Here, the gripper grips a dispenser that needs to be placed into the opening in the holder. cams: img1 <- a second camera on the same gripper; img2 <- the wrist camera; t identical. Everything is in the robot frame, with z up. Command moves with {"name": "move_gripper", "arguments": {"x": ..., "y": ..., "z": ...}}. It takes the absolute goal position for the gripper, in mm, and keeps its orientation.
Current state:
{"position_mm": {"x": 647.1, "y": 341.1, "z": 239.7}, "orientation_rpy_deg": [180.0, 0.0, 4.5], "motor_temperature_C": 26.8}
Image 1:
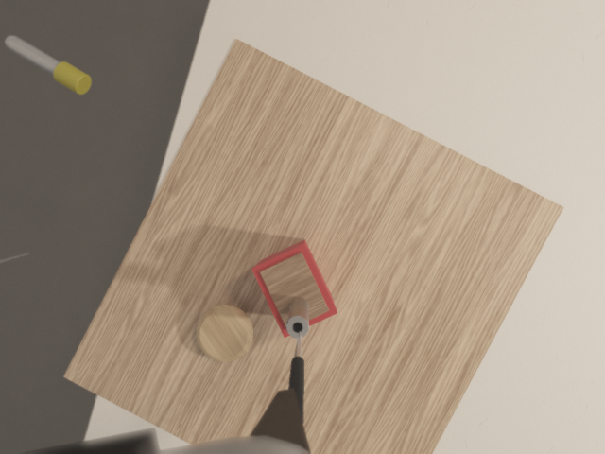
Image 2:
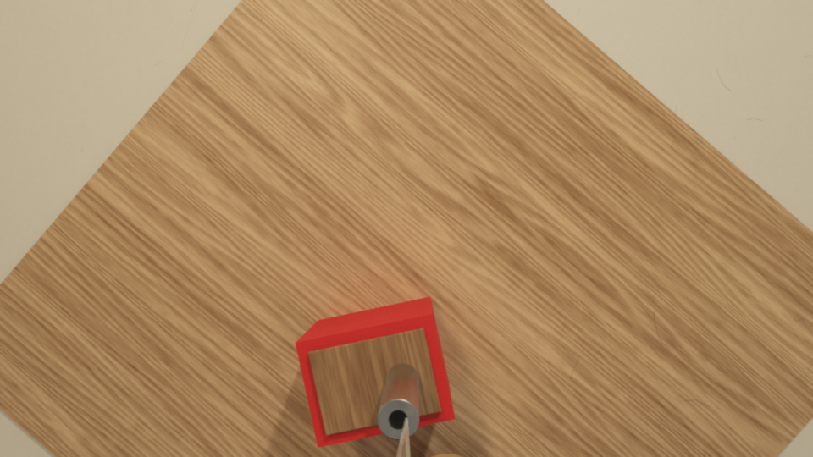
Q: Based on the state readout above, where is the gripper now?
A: {"x": 647.1, "y": 341.1, "z": 239.7}
